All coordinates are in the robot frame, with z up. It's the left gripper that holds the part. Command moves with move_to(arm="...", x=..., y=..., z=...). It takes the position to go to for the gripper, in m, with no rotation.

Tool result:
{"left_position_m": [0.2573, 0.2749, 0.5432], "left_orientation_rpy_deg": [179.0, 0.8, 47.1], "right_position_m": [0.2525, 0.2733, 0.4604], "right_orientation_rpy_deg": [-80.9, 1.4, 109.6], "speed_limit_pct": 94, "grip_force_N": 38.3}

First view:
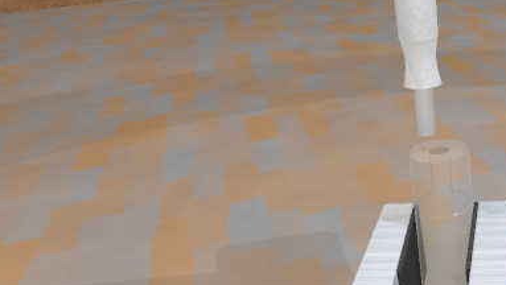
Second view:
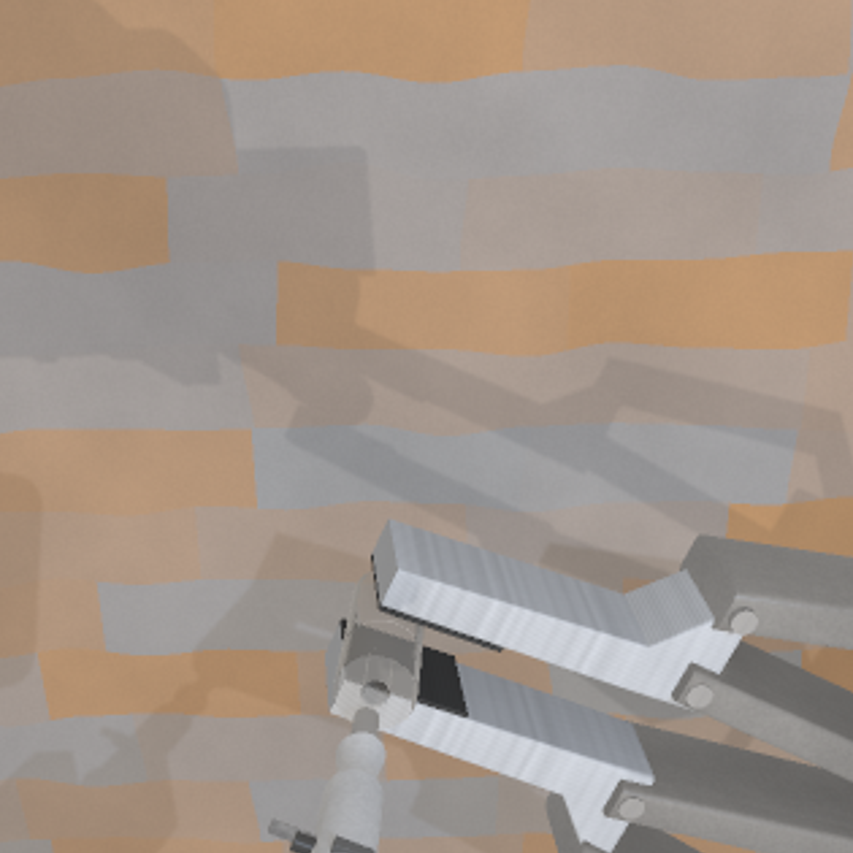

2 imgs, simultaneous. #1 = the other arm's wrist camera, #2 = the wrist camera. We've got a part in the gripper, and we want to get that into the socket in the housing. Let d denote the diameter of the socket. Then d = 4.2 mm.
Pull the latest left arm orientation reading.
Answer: [179.0, 0.8, 47.1]
